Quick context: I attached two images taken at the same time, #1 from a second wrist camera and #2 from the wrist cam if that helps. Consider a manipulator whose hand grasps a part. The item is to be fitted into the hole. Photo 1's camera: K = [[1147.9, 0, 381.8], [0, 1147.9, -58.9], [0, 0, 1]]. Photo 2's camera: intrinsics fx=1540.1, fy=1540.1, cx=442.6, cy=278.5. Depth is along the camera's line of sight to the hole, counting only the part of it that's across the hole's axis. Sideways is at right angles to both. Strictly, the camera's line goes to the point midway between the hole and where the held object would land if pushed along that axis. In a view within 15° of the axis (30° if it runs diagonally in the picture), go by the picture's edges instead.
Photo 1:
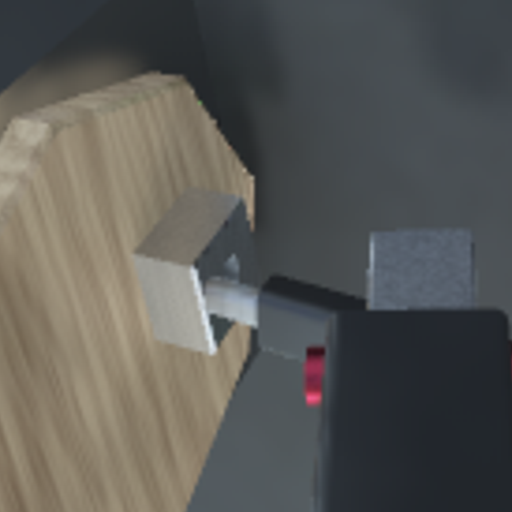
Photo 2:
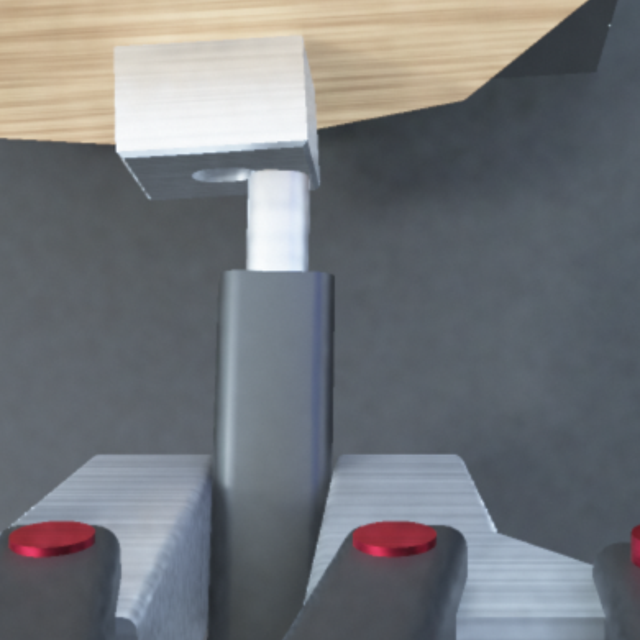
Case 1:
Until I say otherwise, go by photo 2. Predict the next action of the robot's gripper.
Tilt the part's back end 4° right, pivoting on its leading end. Roll it 5° counterclockwise, as seen from its back end. Shift the part 4.2 mm left and 8.3 mm to the far side. Then guide it straight in.
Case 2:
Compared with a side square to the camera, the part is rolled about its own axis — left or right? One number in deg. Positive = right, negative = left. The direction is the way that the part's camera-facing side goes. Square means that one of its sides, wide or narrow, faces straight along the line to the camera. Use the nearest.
-1
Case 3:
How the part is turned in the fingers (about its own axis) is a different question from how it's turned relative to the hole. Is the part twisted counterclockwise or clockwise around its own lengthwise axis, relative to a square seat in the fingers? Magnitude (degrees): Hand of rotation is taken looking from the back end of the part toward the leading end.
clockwise, 5°
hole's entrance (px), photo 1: (230, 275)
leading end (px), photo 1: (210, 293)
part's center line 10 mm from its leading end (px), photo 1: (286, 316)
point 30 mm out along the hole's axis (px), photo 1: (457, 327)
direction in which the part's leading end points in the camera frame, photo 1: [-0.92, -0.14, 0.36]
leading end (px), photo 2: (279, 176)
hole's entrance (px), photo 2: (223, 174)
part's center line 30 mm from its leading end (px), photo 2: (269, 595)
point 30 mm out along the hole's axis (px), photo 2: (238, 563)
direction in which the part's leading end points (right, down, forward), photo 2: [0.00, -0.98, 0.21]
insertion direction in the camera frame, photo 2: [-0.07, -0.98, 0.21]
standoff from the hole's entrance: 2.7 mm
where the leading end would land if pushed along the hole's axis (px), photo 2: (277, 141)
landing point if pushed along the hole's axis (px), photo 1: (190, 289)
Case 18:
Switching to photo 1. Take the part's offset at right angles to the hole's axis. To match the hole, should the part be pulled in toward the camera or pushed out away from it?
Pushed out
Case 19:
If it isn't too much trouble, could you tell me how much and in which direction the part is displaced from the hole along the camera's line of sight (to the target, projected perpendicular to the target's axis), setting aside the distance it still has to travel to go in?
8.9 mm toward the camera
